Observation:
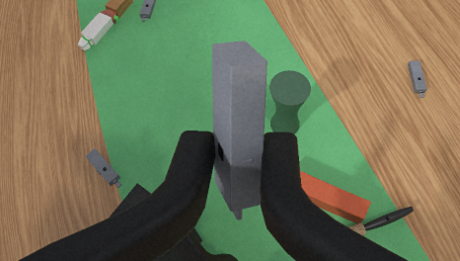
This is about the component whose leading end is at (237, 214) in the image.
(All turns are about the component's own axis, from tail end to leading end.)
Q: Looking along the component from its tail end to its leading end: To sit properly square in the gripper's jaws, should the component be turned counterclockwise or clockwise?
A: Clockwise
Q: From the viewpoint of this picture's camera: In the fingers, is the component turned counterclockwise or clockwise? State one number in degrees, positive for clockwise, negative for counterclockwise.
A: -25
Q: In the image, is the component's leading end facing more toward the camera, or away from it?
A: Away
